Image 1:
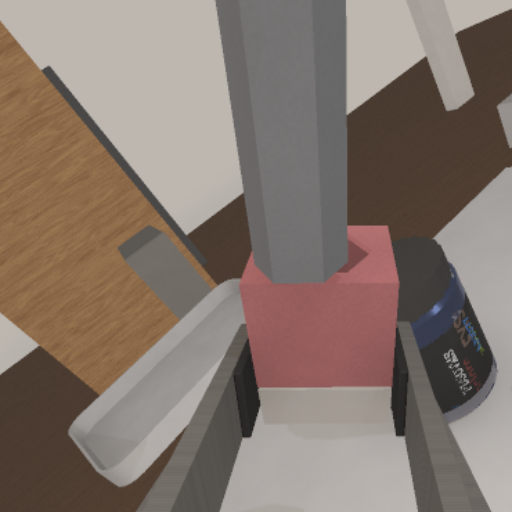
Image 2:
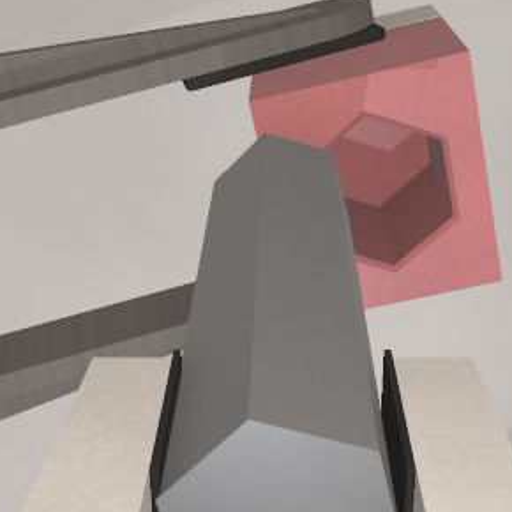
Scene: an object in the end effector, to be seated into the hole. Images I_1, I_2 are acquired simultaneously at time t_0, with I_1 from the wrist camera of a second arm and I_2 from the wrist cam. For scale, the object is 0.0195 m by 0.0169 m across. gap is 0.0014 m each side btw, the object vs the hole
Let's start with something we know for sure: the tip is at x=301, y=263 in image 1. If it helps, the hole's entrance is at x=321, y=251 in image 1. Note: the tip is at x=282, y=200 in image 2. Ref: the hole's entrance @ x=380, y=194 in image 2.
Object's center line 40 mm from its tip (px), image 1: x=283, y=30
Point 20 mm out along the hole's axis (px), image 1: x=317, y=165
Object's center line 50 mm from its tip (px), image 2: x=282, y=354
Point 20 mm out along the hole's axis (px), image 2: x=392, y=242
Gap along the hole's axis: 4 mm
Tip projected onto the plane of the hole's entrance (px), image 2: x=282, y=191
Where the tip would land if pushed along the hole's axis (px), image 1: x=302, y=279
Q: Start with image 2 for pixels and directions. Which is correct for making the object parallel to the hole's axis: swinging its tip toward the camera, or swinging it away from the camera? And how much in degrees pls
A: Away, 0.2°
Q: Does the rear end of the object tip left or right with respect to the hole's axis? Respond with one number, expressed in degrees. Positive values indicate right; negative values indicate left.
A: 0.0
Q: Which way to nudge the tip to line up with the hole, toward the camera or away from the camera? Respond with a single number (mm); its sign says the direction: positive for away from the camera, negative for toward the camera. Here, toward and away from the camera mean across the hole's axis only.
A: 3
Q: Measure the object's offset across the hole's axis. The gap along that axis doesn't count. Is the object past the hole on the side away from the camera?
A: No
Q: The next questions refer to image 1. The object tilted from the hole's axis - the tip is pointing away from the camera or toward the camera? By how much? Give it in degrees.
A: 0.0°
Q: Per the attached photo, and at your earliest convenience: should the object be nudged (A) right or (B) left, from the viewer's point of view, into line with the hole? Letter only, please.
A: A
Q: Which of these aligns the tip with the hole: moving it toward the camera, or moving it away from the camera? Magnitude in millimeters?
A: Away, 13 mm
